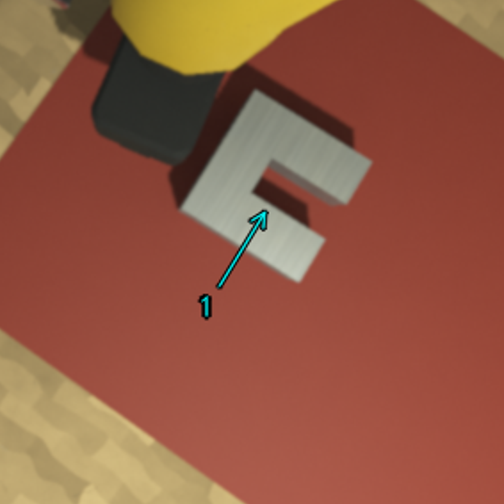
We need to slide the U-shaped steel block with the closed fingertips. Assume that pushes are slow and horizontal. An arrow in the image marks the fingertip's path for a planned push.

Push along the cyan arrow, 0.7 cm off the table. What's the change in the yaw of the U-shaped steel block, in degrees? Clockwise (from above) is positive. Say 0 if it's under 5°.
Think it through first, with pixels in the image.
The push goes from (219, 286) to (264, 212).
In the image, it goes mostly up.
The center of mass is at (266, 183).
The push's line passes right of the center of mass.
Pushing up, right of the center of mass, turns it counterclockwise.
Answer: -12
